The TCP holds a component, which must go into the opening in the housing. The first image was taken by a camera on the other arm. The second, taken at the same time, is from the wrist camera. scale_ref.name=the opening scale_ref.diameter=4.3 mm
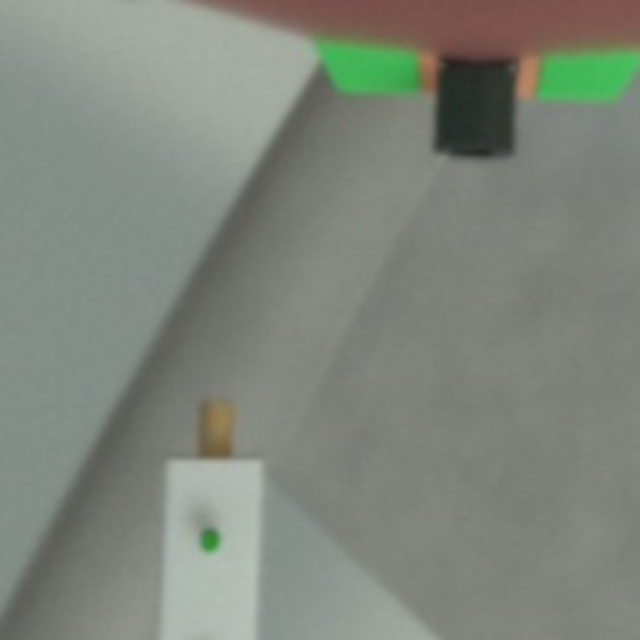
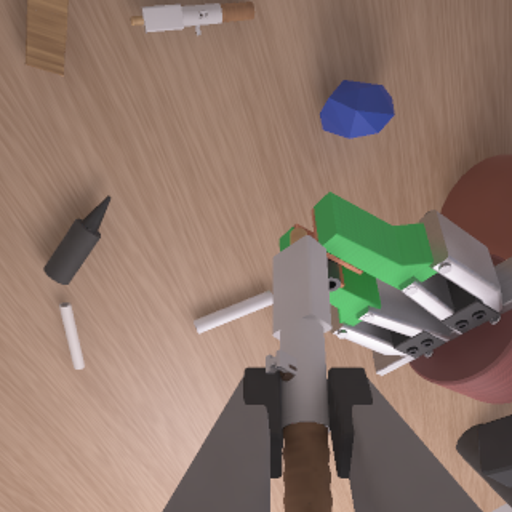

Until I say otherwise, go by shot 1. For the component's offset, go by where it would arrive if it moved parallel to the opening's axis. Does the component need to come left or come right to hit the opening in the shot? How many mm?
Right, 25.3 mm
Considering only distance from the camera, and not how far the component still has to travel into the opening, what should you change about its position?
Move it closer to the camera
